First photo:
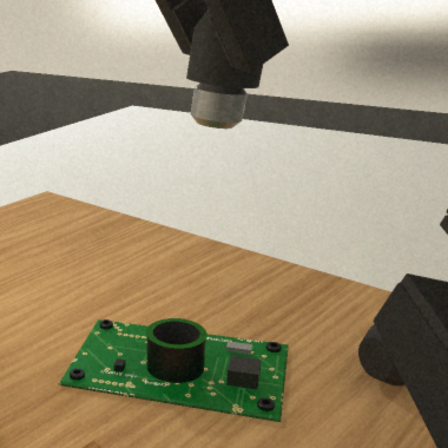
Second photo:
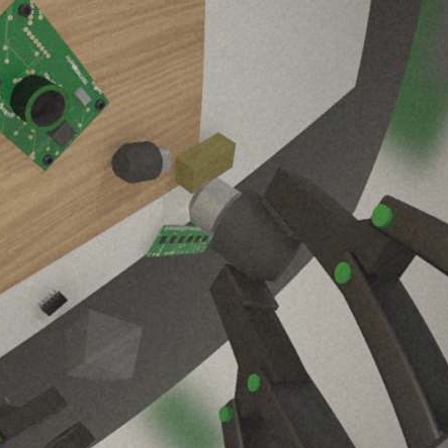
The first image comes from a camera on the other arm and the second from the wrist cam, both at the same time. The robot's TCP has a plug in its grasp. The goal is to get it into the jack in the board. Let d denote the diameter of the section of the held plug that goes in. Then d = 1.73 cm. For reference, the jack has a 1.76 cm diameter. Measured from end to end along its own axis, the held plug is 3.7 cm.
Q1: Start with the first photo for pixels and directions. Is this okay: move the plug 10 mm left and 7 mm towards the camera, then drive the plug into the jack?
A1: No. Swing the plug's back end 7° left and 3° towards the camera, pivoting on its tip. Then make that move, and push it straight in.
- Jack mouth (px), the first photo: (176, 332)
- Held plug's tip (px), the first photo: (214, 124)
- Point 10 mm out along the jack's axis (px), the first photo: (177, 309)
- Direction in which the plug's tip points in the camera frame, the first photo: [-0.10, 0.92, 0.38]
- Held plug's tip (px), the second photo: (199, 196)
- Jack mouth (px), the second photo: (48, 108)
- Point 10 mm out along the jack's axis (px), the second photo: (60, 117)
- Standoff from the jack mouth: 76 mm
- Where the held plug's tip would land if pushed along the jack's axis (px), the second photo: (72, 106)
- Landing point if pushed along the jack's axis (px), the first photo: (204, 324)
